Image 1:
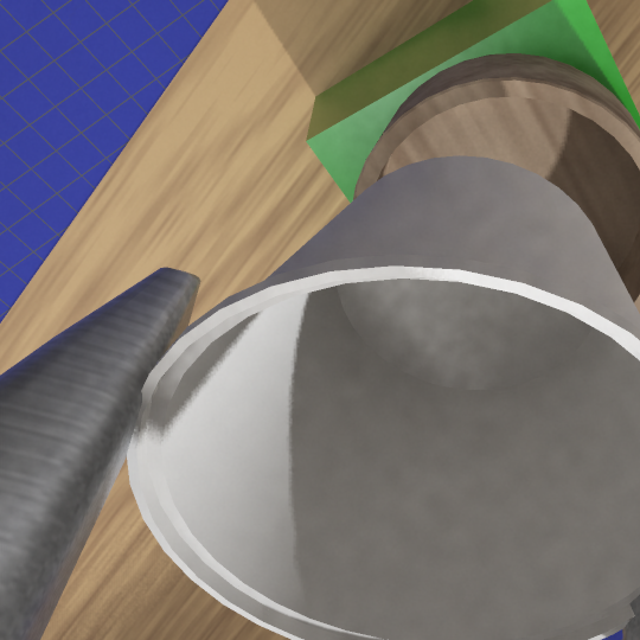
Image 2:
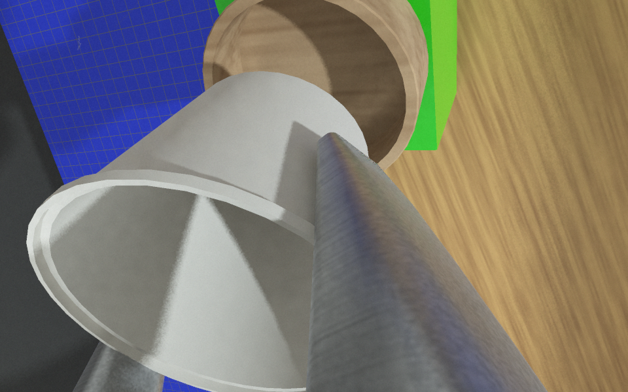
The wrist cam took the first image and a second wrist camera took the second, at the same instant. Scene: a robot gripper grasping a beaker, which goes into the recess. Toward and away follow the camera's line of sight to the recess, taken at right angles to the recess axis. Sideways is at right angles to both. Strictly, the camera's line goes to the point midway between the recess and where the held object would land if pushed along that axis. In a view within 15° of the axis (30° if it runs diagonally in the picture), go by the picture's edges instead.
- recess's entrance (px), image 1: (513, 243)
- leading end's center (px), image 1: (471, 286)
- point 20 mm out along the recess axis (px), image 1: (511, 294)
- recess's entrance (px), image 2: (304, 100)
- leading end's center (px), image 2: (277, 154)
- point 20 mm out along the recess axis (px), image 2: (278, 141)
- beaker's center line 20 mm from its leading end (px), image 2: (252, 212)
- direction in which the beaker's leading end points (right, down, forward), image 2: [0.21, -0.67, 0.71]
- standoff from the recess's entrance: 17 mm
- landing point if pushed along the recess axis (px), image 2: (298, 120)
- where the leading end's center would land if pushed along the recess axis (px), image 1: (477, 243)
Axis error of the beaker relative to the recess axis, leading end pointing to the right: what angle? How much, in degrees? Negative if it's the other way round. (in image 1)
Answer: 0.8
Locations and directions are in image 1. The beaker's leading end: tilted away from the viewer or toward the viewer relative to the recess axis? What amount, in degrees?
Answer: 5.5° toward
